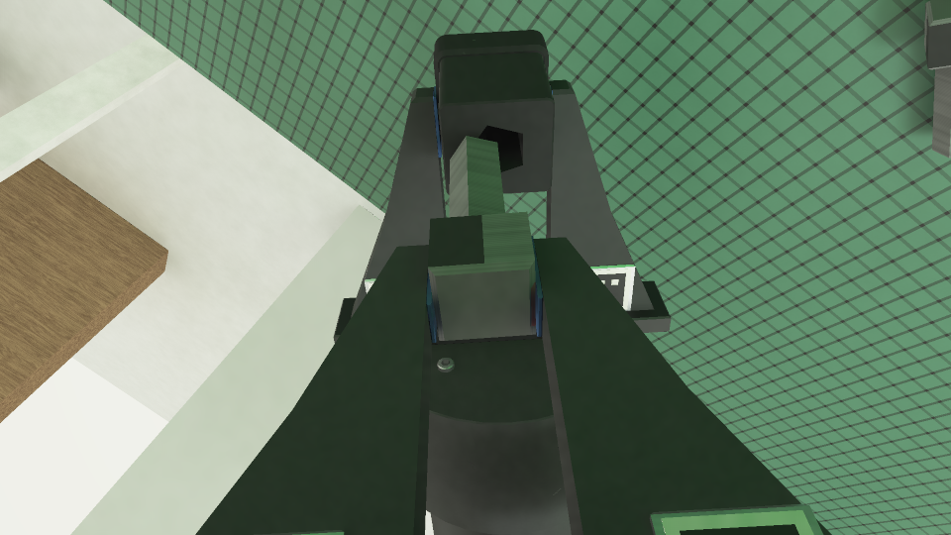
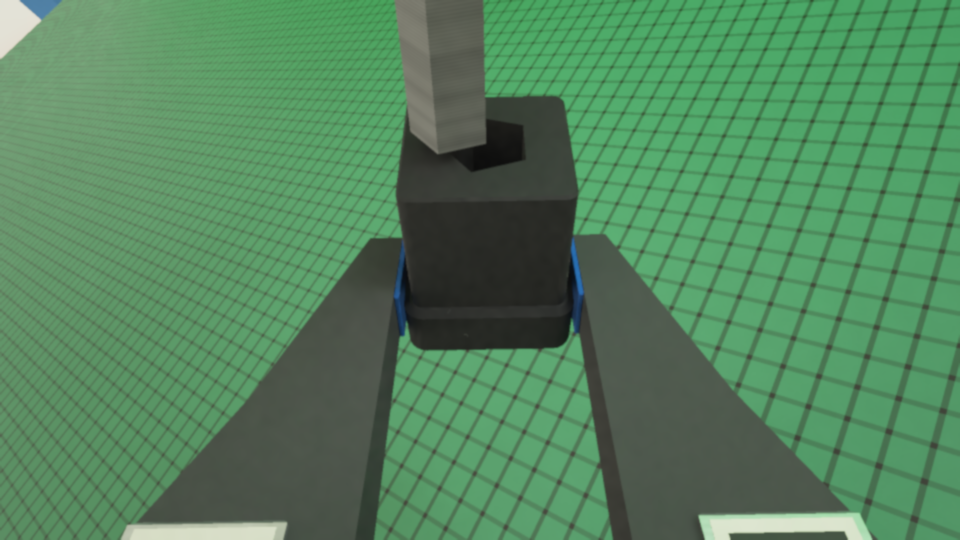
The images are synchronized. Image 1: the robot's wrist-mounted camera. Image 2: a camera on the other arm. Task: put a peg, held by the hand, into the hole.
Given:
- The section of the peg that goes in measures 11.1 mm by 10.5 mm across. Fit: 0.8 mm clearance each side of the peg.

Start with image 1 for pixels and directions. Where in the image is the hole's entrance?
[497, 151]

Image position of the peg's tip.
[476, 158]

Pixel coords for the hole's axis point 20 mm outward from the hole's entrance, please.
[503, 205]

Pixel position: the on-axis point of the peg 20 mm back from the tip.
[479, 211]

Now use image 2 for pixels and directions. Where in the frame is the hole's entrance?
[486, 142]

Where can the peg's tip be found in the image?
[451, 130]

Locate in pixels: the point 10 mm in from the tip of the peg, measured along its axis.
[447, 64]

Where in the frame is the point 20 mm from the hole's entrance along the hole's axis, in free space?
[483, 7]

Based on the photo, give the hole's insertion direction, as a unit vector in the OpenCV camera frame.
[0.01, 0.66, 0.75]

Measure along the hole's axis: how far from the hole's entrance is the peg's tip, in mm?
2.3 mm

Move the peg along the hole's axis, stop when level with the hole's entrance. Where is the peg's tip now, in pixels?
[452, 143]

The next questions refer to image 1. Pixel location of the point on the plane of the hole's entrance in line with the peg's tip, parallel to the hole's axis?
[476, 152]

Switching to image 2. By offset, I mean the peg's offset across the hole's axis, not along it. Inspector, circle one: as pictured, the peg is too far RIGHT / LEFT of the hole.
Left

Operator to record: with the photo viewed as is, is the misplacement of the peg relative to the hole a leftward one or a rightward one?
Leftward

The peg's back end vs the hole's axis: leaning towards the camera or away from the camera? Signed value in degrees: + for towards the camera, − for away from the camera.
-2

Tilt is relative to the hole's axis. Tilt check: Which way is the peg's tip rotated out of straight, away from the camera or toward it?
The tip is rotated 2° toward the camera.
